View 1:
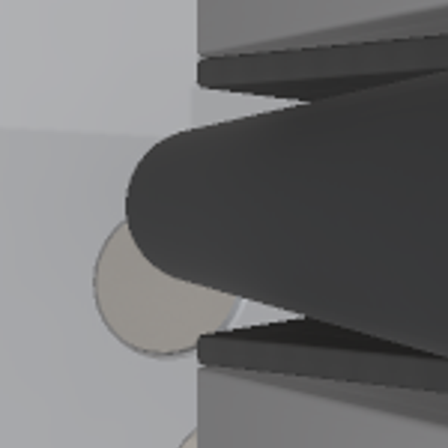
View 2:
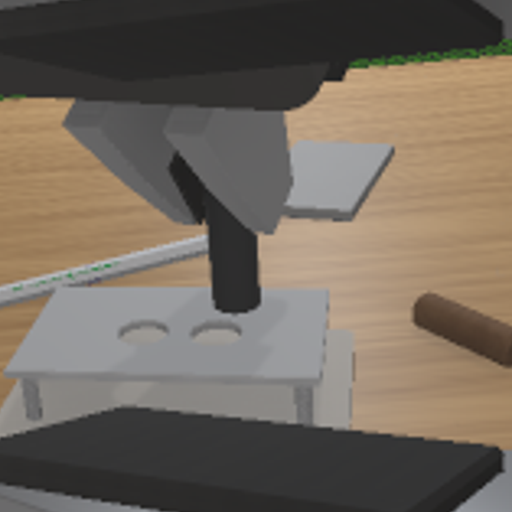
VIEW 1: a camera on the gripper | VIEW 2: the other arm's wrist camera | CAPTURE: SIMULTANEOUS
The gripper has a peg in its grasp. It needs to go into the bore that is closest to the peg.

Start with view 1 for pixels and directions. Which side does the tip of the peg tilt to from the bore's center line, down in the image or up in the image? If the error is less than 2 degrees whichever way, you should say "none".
none
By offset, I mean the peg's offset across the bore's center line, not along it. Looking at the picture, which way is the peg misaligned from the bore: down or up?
Up
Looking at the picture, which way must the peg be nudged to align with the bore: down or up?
Down
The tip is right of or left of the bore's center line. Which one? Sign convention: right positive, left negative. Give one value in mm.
0
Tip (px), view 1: (203,205)
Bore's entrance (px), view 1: (174,280)
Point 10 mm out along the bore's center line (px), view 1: (199,287)
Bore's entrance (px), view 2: (216,332)
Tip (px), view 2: (237,302)
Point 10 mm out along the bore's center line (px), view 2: (214,304)
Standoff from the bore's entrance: 12 mm
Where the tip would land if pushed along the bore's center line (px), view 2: (239,336)
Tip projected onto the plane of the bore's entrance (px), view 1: (173,205)
